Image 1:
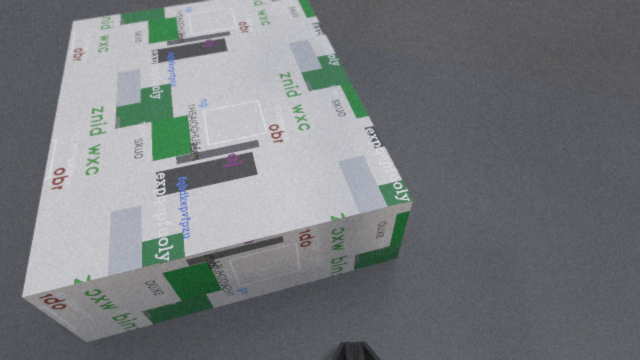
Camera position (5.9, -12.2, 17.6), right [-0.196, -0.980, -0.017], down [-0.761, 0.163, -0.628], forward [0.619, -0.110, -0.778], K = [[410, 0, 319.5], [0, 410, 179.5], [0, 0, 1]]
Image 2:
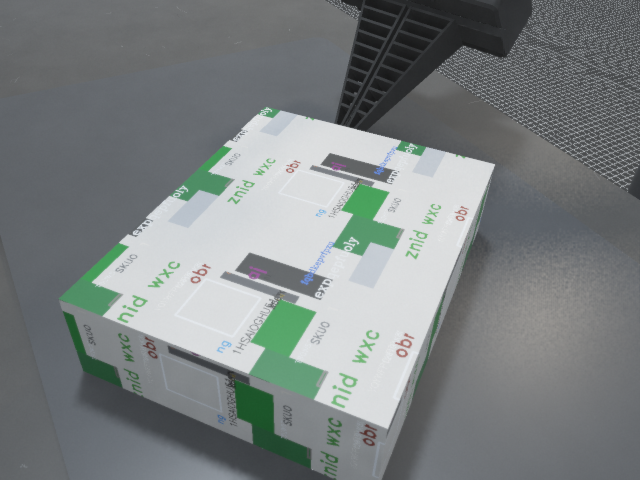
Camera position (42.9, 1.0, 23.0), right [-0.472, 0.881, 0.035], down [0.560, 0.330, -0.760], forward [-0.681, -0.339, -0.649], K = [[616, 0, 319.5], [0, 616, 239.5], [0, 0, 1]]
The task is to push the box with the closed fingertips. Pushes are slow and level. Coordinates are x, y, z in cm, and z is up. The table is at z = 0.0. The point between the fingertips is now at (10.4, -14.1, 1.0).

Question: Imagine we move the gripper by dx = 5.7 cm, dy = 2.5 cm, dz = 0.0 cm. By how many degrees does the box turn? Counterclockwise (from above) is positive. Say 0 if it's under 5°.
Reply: 0

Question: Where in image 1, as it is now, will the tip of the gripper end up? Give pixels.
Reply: (270, 238)

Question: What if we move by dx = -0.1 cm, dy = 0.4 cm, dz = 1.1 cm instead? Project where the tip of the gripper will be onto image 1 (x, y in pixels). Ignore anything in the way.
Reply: (343, 346)
